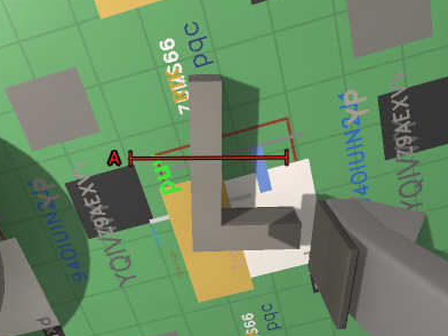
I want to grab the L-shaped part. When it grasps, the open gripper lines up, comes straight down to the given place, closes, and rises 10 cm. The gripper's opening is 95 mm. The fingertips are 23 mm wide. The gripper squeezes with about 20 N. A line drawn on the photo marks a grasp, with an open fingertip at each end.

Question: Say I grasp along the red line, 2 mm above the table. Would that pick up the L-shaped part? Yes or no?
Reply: Yes
